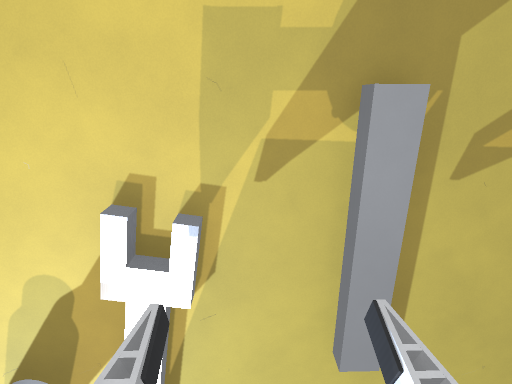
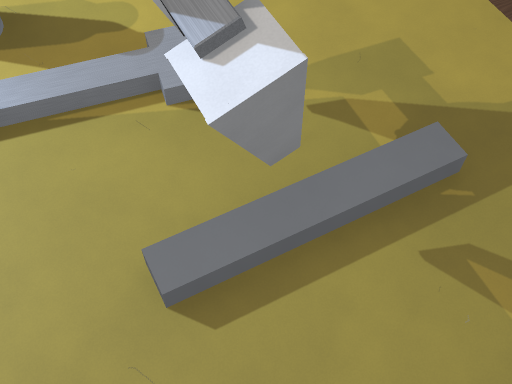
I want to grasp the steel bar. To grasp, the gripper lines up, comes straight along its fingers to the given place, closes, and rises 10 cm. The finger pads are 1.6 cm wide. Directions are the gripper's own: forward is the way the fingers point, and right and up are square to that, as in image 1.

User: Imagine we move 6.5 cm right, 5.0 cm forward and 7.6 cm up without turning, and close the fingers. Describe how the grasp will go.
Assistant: The fingers miss it, and close on air.
